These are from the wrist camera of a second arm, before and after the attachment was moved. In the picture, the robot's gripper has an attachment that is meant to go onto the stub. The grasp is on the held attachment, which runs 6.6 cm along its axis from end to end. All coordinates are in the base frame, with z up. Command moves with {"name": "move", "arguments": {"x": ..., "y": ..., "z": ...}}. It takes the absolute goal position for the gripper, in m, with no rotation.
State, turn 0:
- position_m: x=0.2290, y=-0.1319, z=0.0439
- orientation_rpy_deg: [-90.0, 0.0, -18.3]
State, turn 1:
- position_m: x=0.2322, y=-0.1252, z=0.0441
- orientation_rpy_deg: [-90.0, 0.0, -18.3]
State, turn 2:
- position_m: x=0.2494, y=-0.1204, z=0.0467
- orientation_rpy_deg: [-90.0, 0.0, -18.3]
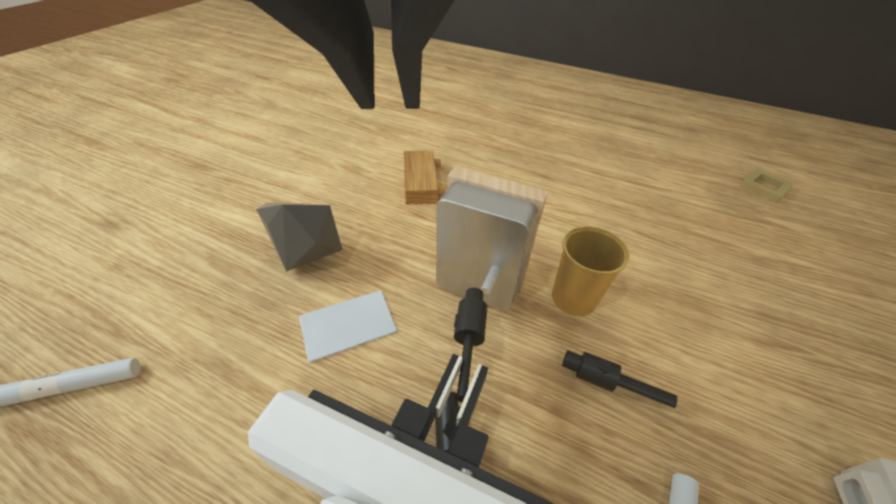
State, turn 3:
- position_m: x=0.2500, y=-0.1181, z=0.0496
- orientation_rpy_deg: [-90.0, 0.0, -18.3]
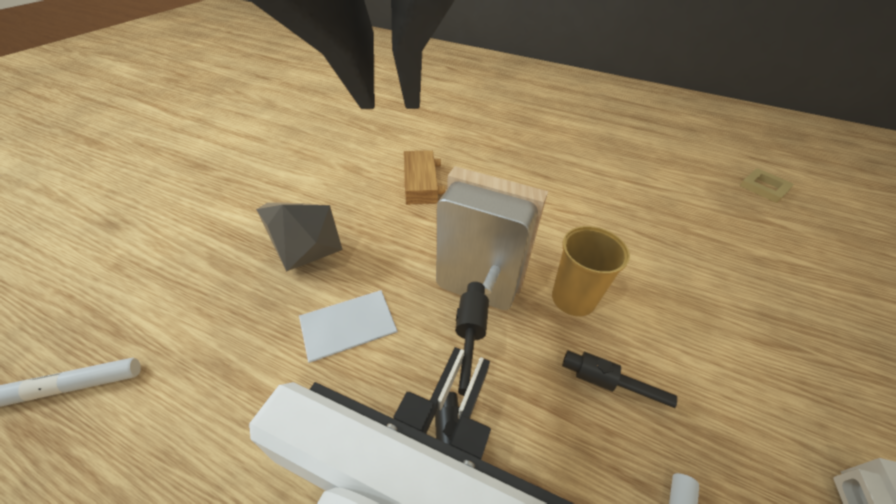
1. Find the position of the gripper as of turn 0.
x=0.2290, y=-0.1319, z=0.0439

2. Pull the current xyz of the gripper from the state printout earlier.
x=0.2500, y=-0.1181, z=0.0496

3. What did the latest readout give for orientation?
[-90.0, 0.0, -18.3]

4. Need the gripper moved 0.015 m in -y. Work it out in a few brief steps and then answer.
Now at x=0.2500, y=-0.1181, z=0.0496
Move by x=0.0000, y=-0.0150, z=0.0000
x: 0.2500 + 0.0000 = 0.2500
y: -0.1181 - 0.0150 = -0.1331
z: 0.0496 + 0.0000 = 0.0496
So: {"name": "move", "arguments": {"x": 0.2500, "y": -0.1331, "z": 0.0496}}
